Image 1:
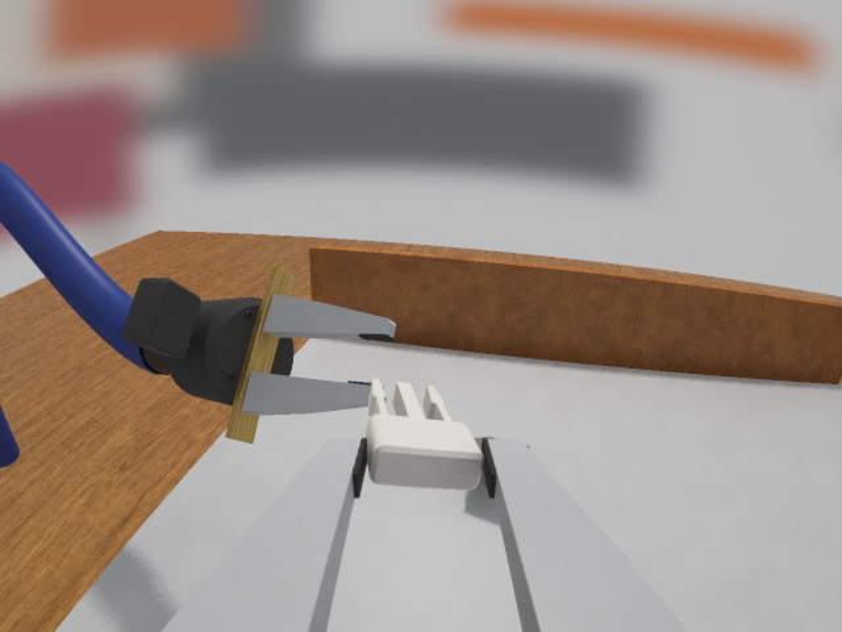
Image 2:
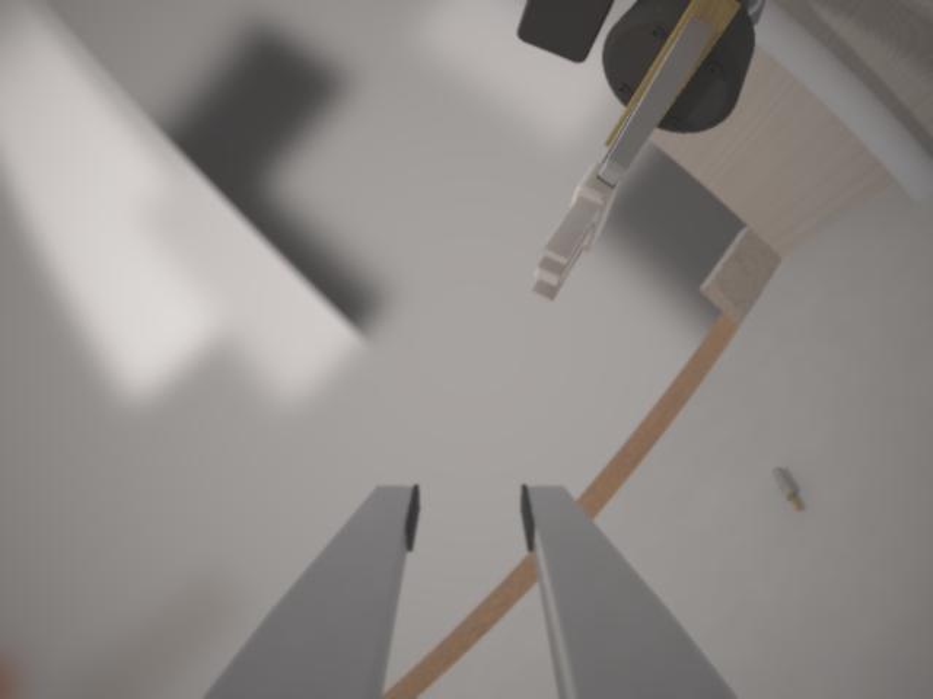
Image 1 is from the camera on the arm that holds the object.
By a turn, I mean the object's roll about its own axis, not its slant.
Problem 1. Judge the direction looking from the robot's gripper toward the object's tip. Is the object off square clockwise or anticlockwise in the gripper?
Clockwise

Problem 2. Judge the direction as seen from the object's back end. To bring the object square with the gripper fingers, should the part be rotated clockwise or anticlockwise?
Anticlockwise

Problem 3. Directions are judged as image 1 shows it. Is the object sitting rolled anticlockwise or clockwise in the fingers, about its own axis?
Clockwise

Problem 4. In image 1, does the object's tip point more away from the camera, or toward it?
Away

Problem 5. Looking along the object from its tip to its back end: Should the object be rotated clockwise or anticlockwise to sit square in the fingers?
Clockwise
